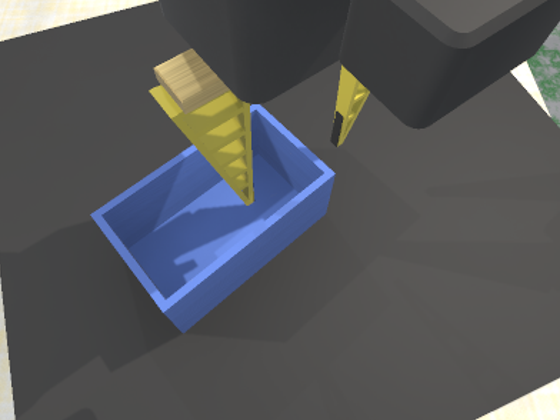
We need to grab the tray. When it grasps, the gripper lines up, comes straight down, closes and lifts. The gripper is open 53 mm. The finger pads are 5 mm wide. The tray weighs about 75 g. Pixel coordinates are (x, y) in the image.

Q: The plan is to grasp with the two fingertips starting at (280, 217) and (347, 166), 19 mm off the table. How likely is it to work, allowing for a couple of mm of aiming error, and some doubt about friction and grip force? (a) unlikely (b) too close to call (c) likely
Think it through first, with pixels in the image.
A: Way in: clear.
The fingers overlap it by 31 mm from their tips.
Width at the pads: 3 mm
Once gripped, the pads press on it head-on.
Weight: about 75 g
Center of mass: (221, 217), 57 mm horizontally from the middle of where it's gripped
The pads can hold that.
Answer: c
